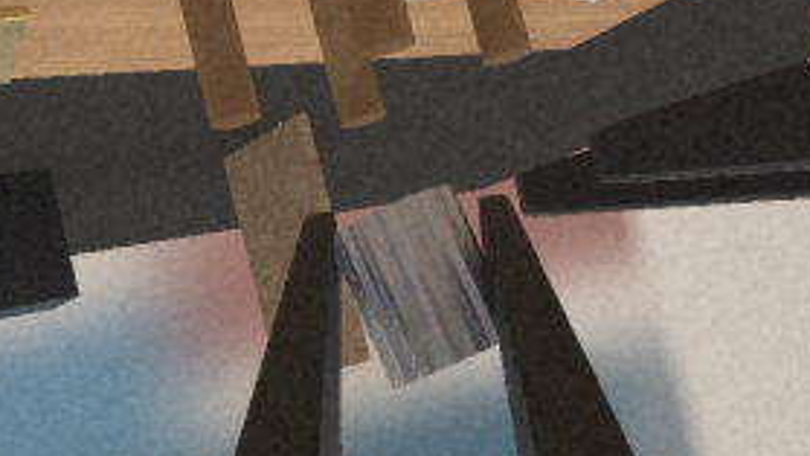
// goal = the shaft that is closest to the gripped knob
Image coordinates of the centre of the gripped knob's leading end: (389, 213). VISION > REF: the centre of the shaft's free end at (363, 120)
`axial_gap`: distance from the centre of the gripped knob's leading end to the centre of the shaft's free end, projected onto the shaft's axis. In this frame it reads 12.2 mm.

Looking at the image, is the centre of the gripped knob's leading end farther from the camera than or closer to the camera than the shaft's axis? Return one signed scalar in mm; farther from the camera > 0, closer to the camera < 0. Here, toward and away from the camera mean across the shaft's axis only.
-6.3
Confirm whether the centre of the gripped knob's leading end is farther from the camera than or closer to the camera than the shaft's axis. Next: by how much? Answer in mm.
6.3 mm closer
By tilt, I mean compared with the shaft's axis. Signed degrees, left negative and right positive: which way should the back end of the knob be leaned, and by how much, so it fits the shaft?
-9°
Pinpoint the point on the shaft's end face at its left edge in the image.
(341, 126)
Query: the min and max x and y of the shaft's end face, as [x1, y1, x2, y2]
[341, 113, 385, 128]
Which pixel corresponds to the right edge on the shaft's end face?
(385, 114)
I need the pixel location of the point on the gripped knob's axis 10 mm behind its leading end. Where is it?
(426, 295)
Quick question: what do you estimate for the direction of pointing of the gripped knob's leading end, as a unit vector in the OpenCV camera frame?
[-0.41, -0.91, 0.10]
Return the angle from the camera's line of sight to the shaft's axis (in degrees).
78
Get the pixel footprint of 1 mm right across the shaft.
8.5
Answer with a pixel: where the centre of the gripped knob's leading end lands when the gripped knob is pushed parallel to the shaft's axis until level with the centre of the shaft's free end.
(361, 109)
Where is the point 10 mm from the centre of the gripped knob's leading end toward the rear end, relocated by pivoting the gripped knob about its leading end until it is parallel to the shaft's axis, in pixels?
(412, 300)
